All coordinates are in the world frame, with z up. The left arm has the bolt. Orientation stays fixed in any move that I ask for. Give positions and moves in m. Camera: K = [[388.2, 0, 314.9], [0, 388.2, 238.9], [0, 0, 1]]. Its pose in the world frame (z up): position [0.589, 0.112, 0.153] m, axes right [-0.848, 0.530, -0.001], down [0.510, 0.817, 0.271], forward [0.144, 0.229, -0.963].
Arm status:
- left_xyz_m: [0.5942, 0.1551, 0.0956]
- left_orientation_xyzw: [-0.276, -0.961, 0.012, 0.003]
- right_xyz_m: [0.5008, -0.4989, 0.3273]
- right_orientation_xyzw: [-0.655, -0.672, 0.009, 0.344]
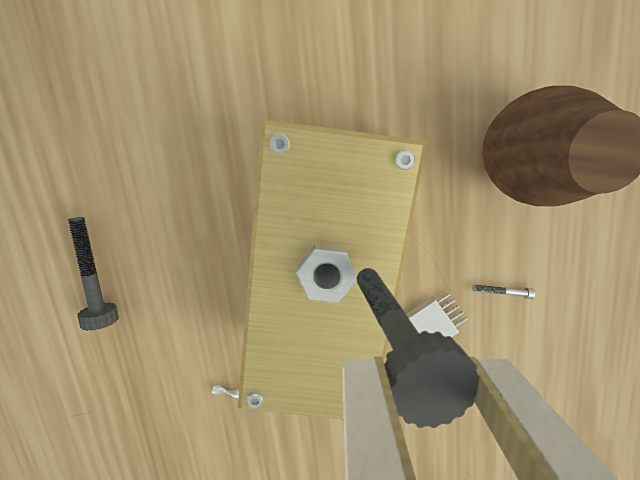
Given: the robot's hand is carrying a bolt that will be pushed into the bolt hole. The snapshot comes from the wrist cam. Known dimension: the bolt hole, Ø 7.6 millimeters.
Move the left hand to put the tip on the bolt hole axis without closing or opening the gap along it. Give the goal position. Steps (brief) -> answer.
Now at [0.5942, 0.1551, 0.0956]
Move by [0.0095, -0.0043, 0.0000]
x: 0.5942 + 0.0095 = 0.6037
y: 0.1551 - 0.0043 = 0.1508
z: 0.0956 + 0.0000 = 0.0956
Answer: [0.6037, 0.1508, 0.0956]
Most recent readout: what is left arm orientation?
[-0.276, -0.961, 0.012, 0.003]
